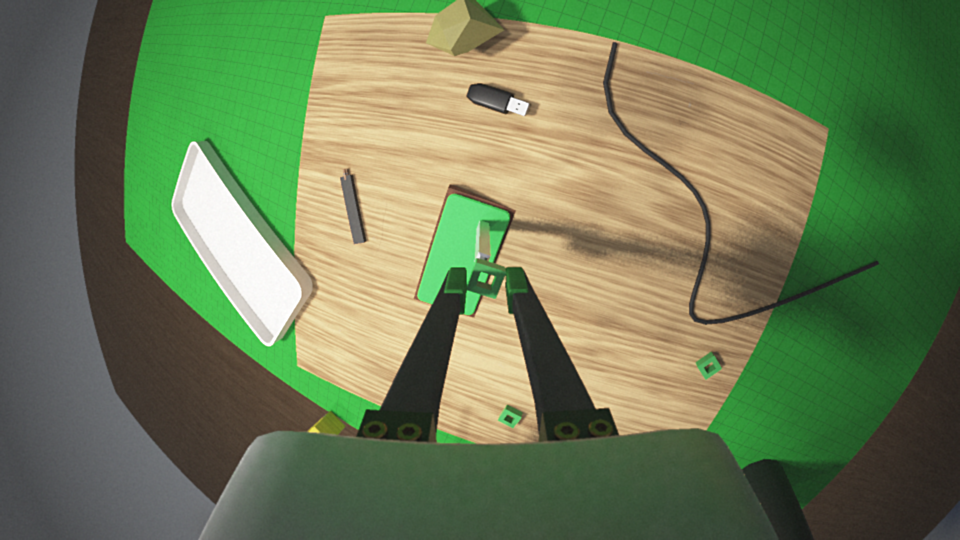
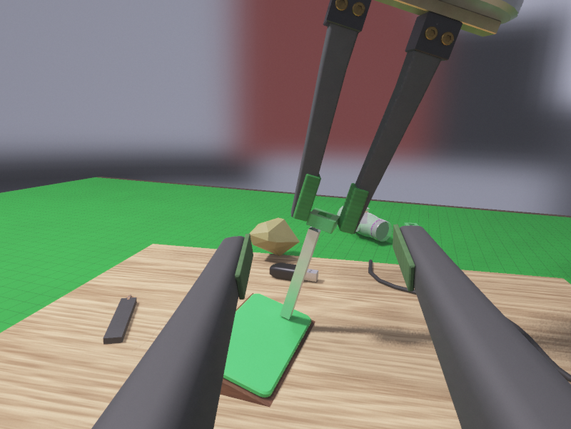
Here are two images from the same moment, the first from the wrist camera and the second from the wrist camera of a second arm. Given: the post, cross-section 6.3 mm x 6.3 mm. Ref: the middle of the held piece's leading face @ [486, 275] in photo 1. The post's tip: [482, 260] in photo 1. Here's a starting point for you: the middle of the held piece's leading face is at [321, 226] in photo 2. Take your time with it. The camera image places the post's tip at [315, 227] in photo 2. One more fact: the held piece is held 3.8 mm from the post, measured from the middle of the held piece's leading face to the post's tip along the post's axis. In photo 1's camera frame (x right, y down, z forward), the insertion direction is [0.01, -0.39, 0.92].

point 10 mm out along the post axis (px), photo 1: [482, 268]
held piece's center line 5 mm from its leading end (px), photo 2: [324, 217]
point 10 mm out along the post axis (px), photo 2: [320, 211]
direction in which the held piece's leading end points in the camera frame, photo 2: [-0.26, 0.92, 0.29]
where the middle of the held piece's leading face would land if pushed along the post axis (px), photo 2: [319, 232]
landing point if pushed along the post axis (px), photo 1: [486, 272]
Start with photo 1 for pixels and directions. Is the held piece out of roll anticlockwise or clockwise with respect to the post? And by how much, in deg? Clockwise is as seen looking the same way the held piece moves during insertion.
anticlockwise, 1°
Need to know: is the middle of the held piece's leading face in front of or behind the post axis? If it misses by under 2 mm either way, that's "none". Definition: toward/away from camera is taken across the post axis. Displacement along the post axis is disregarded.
behind
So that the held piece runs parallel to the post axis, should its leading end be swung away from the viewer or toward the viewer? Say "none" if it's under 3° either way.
none
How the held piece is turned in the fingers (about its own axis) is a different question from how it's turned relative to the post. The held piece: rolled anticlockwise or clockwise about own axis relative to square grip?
clockwise
